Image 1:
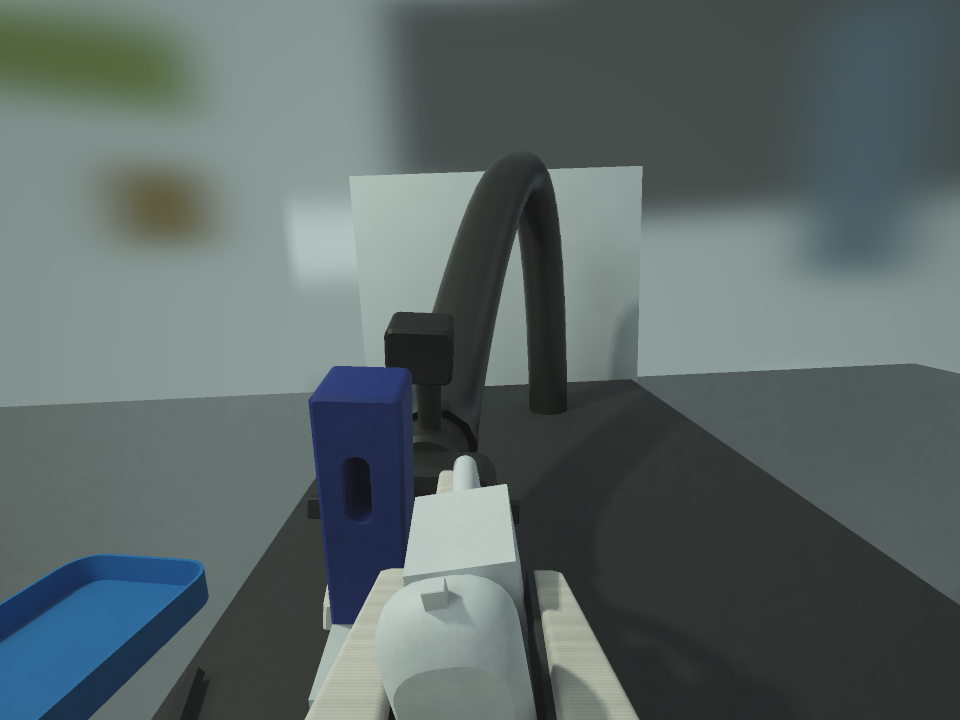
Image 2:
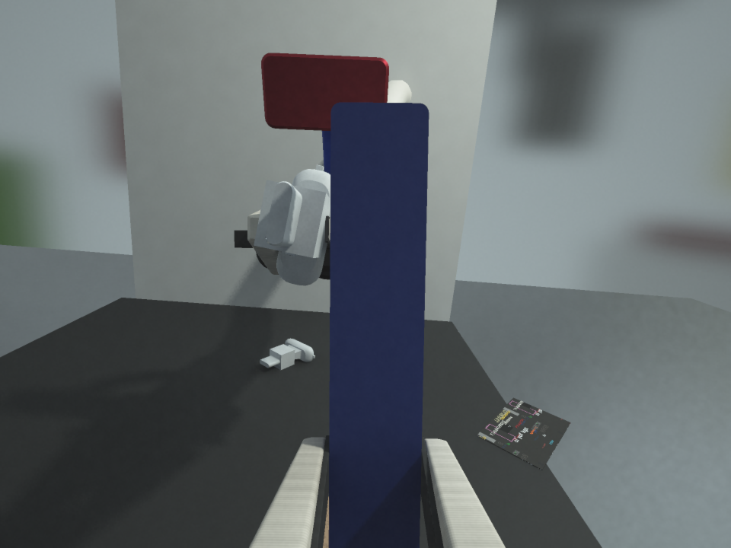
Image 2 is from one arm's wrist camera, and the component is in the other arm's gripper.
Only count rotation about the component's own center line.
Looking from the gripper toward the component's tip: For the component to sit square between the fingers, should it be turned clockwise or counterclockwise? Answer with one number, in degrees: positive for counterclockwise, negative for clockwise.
-11
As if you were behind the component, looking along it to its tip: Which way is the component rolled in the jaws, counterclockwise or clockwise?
Counterclockwise
